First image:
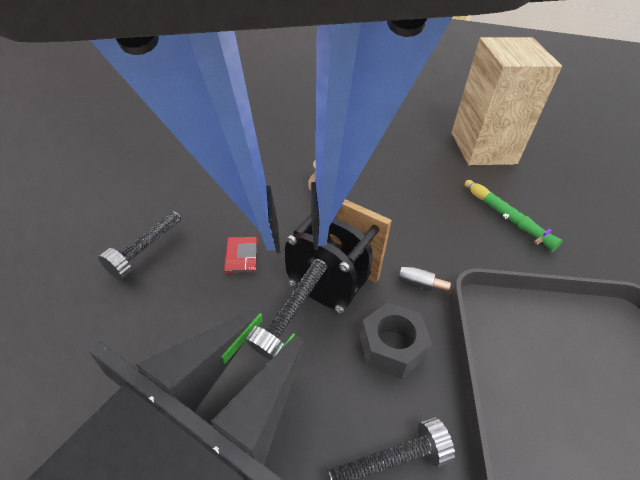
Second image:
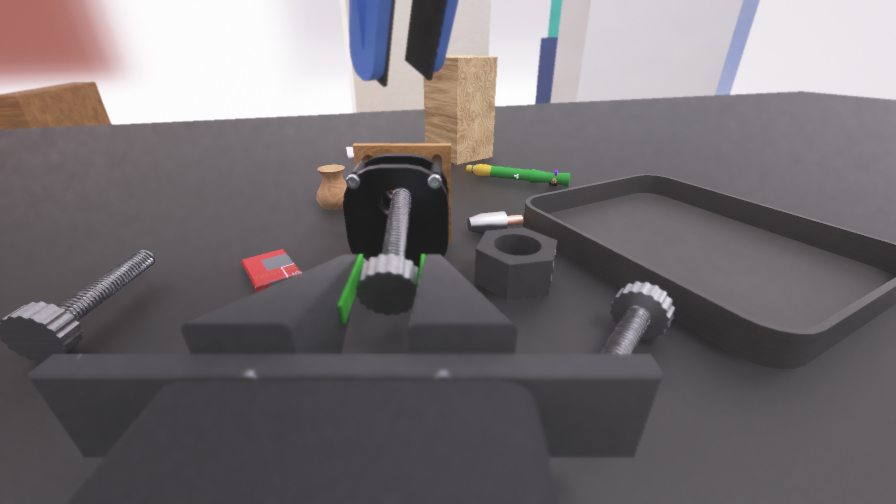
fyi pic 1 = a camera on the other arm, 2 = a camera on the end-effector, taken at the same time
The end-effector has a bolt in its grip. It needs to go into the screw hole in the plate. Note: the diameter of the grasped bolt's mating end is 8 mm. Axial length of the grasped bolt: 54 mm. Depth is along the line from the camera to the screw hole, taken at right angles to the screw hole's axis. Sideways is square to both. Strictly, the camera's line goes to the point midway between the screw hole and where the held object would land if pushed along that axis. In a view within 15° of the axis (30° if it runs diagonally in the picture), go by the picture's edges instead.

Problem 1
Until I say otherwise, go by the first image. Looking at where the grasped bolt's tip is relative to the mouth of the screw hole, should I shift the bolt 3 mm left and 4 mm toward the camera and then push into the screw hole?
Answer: No. That move goes the wrong way. Swing the bolt's tail end 6 degrees left and 11 degrees toward the camera, pivoting on its tip. Move the bolt 3 mm left and 4 mm away from the camera. Then push it straight in.
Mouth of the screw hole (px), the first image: (315, 262)
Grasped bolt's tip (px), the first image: (321, 263)
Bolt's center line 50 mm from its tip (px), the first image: (266, 343)
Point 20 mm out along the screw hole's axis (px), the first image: (293, 287)
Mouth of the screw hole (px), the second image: (392, 202)
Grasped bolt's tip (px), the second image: (401, 196)
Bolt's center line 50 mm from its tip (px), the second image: (389, 284)
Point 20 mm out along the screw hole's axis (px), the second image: (385, 221)
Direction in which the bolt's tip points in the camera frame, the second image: [-0.02, -0.65, 0.76]
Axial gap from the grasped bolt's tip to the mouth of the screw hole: 1 mm
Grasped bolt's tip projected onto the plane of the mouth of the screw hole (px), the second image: (401, 195)
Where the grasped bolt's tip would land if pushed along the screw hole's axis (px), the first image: (322, 262)

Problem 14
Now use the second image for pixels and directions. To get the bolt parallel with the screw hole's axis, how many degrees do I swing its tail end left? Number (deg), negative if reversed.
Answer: 5

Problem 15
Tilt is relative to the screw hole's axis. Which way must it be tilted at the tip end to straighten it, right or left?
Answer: right

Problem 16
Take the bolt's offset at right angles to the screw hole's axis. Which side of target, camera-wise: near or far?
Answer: Near.

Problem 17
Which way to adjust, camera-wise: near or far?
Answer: Far.
